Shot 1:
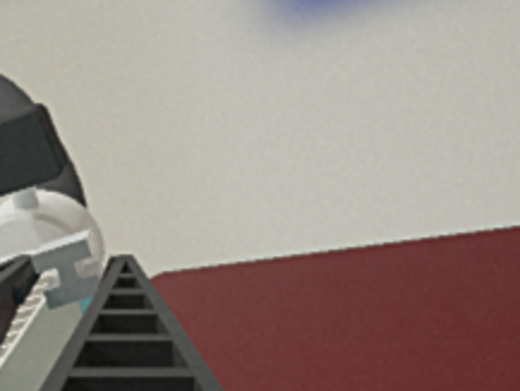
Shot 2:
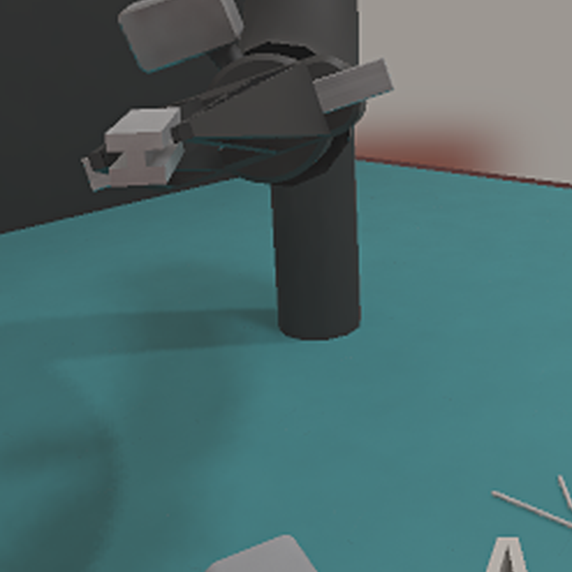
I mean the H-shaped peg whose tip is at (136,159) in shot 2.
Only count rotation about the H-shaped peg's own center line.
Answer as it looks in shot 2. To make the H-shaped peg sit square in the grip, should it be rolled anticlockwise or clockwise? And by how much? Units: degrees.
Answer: 17.4 deg anticlockwise
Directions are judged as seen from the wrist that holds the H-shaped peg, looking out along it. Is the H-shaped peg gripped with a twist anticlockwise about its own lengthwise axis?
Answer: Yes
